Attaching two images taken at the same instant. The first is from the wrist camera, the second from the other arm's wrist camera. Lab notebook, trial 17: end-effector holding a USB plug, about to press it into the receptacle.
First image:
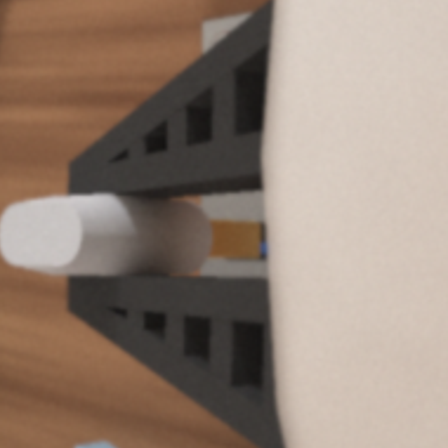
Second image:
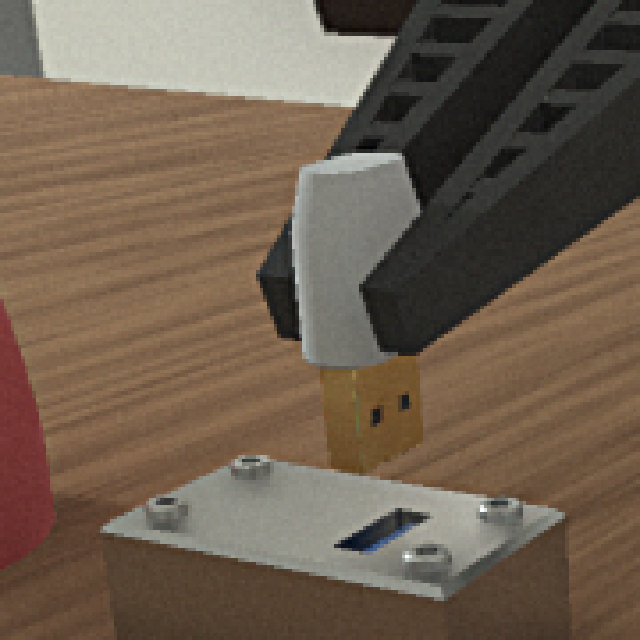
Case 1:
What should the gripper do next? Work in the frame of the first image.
It's lined up and straight, so push it straight in.
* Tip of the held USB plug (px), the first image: (221,240)
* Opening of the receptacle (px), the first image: (263,240)
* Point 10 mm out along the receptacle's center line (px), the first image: (216,239)
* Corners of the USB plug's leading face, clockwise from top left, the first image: (184,223), (261,221), (261,258), (184,257)
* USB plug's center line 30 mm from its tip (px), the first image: (49,234)
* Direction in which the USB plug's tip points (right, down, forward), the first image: [0.71, -0.01, 0.71]
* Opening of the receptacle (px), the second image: (383,530)
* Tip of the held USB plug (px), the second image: (377,456)
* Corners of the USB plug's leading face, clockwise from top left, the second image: (328,470), (391,437), (425,442), (362,476)
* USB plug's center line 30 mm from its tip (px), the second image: (353,179)
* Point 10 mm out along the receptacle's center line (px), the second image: (376,445)
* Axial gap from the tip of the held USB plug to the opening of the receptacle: 8.9 mm
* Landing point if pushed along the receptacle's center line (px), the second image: (384,530)
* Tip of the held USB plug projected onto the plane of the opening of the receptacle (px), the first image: (262,241)
